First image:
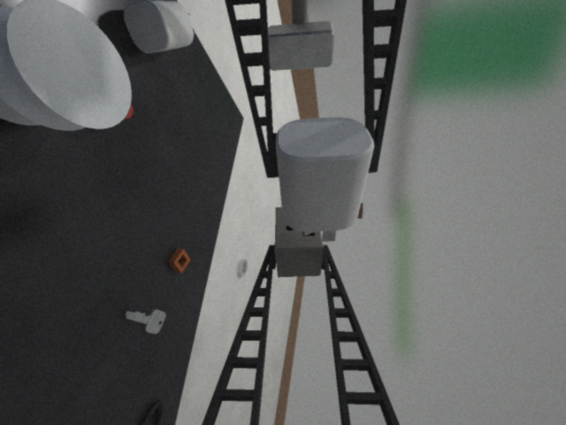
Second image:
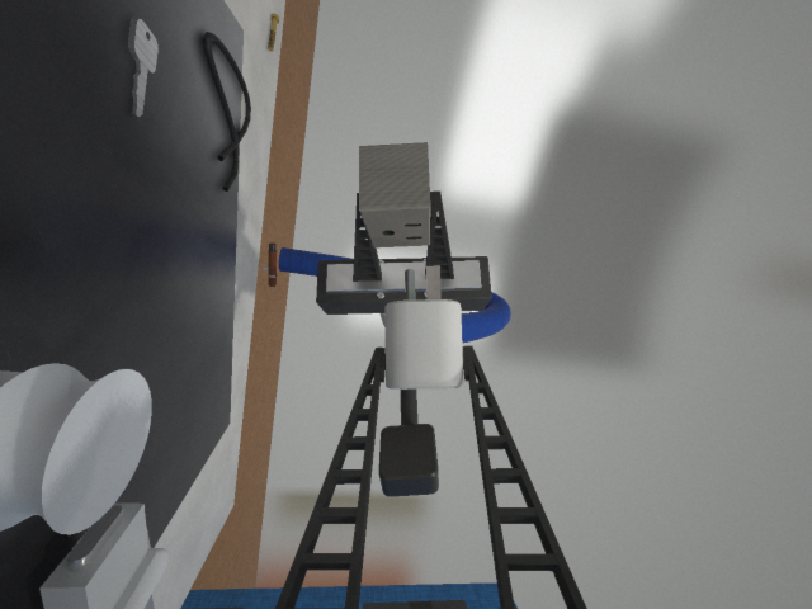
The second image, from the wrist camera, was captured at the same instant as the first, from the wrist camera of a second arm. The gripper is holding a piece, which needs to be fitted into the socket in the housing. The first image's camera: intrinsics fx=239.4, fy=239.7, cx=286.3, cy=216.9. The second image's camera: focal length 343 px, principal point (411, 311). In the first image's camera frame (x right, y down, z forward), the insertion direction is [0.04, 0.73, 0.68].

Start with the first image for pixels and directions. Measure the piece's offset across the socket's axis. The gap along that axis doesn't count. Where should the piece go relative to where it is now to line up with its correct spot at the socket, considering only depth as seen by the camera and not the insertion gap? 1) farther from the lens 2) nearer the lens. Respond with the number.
1
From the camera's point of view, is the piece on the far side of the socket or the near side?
The near side
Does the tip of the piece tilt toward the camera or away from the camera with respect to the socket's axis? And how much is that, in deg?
Away, 3.5°
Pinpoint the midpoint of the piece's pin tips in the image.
(317, 231)
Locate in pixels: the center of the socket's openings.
(299, 227)
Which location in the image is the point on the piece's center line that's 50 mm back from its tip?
(322, 146)
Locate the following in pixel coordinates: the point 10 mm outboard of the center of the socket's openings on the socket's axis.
(299, 215)
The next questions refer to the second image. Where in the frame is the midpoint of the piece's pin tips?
(422, 269)
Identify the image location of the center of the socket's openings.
(401, 232)
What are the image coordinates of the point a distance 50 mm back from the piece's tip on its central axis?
(424, 376)
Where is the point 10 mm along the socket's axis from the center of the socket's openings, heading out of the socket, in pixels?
(402, 253)
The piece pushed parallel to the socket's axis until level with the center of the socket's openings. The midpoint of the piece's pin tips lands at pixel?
(421, 245)
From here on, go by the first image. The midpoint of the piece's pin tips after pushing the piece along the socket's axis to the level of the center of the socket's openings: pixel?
(315, 246)
